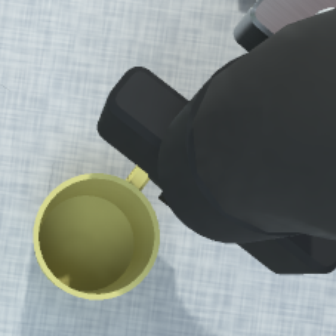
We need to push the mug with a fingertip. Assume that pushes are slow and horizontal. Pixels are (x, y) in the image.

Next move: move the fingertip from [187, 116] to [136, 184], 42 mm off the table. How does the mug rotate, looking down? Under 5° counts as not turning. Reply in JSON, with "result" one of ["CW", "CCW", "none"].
{"result": "none"}
